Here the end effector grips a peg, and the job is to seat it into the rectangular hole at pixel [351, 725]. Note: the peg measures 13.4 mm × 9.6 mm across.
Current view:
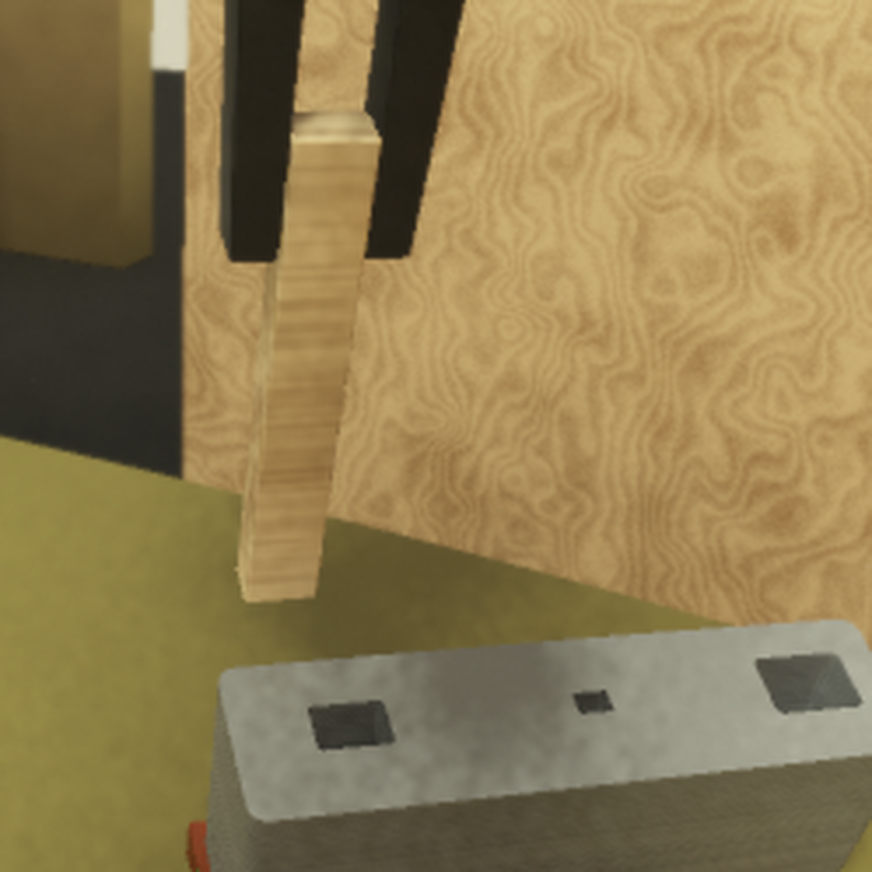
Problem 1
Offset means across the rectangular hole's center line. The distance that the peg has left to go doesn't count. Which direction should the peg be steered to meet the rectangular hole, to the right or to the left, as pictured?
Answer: It should be steered to the right.
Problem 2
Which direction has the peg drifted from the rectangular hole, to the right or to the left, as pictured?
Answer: It has drifted to the left.
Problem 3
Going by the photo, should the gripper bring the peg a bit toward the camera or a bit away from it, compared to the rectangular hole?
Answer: A bit toward the camera, 31.2 mm.
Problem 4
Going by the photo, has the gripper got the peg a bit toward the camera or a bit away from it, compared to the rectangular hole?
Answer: A bit away from the camera, 31.2 mm.
